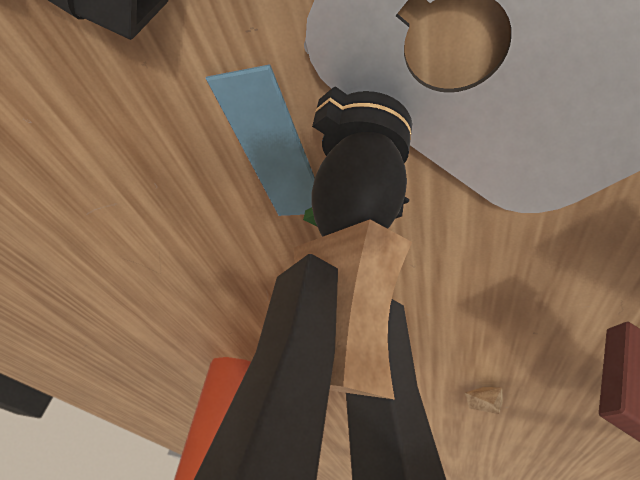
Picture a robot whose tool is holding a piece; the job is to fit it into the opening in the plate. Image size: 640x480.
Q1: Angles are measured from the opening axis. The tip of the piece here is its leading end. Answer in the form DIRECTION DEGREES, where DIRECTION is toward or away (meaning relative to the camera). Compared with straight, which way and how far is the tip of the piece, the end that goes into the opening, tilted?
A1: toward 14
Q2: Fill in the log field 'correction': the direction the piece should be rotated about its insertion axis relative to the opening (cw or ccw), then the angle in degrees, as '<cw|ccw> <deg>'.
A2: ccw 6
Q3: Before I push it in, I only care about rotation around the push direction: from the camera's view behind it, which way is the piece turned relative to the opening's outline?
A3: Clockwise
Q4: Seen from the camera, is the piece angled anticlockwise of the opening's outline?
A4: No
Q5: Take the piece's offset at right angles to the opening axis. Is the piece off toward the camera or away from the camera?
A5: away from the camera
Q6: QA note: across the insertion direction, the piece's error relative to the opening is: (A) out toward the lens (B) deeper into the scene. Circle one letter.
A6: B
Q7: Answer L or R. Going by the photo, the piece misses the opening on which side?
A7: L
